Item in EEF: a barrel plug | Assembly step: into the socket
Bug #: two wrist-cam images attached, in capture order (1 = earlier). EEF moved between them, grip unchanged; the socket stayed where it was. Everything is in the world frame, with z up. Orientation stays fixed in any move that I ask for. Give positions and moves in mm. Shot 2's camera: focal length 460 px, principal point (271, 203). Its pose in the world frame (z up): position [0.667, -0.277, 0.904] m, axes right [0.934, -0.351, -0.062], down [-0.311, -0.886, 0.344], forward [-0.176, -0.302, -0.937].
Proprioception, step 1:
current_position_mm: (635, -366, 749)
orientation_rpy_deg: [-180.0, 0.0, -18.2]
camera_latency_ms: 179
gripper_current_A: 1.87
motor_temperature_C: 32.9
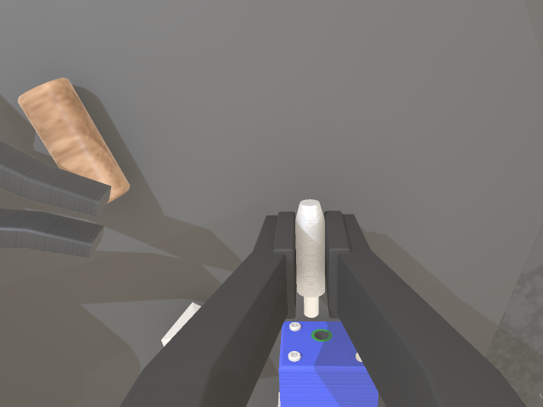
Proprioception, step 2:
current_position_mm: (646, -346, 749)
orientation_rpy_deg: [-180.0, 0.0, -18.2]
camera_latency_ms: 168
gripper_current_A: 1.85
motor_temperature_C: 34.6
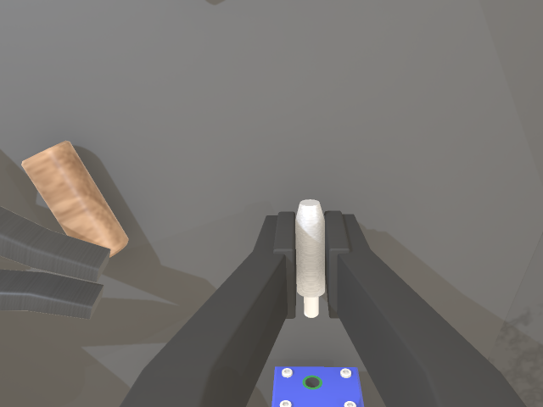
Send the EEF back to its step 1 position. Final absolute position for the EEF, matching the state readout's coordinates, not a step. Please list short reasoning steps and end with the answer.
Now at (646, -346, 749)
Move by (-11, -20, 0)
x: 646 - 11 = 635
y: -346 - 20 = -366
z: 749 + 0 = 749
Answer: (635, -366, 749)
